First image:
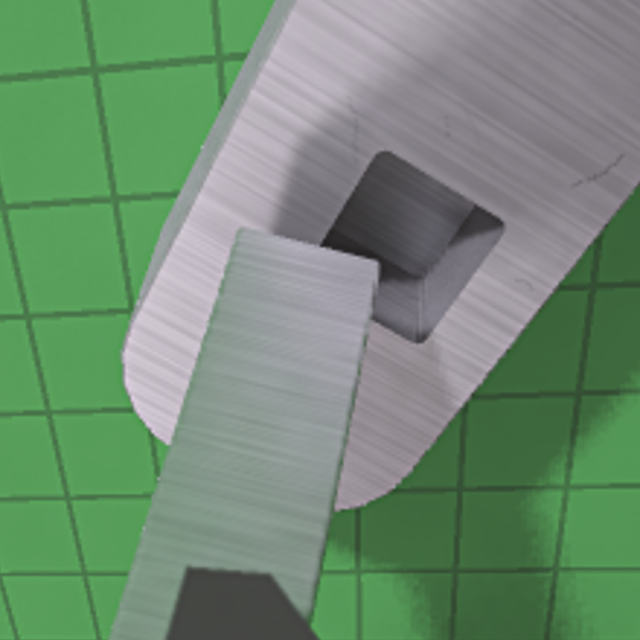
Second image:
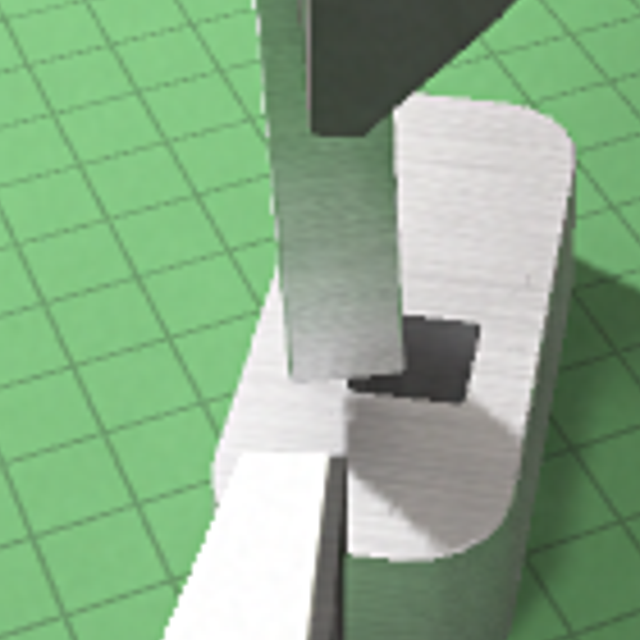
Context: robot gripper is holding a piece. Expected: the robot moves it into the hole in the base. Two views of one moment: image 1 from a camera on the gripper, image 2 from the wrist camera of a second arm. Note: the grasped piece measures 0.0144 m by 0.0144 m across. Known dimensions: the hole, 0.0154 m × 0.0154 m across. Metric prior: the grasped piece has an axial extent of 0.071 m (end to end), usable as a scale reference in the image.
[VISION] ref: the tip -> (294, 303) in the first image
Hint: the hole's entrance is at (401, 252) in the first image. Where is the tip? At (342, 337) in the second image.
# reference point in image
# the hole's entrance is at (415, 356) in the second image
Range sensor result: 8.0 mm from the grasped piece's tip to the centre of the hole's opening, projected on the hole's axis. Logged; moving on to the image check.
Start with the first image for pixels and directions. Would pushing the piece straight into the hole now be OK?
No. Swing the piece's back end 3 degrees right and 7 degrees closer to the camera, pivoting on its tip. Roll it 17 degrees clockwise, as seen from its back end. Move the piece 10 mm right and 2 mm closer to the camera. Then slide it straight in.
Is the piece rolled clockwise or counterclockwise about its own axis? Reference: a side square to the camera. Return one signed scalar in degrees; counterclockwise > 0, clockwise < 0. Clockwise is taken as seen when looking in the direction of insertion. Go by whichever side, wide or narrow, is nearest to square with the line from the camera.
0
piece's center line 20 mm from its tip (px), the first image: (261, 433)
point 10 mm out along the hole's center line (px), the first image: (399, 299)
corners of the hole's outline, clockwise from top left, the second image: (367, 309), (482, 323), (464, 405), (345, 390)
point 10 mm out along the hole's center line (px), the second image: (414, 298)
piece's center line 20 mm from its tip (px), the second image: (335, 230)
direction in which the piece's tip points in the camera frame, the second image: [0.03, 0.77, 0.64]
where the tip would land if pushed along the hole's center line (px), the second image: (343, 384)
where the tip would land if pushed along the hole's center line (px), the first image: (300, 267)
